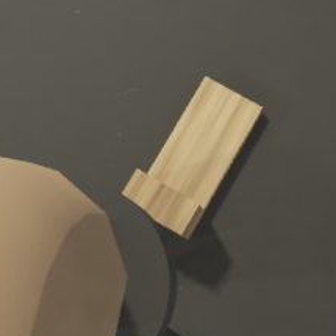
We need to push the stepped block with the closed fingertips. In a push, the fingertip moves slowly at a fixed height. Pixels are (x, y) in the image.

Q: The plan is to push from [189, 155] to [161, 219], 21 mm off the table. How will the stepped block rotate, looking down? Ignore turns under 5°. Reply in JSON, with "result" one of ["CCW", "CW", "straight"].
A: {"result": "straight"}
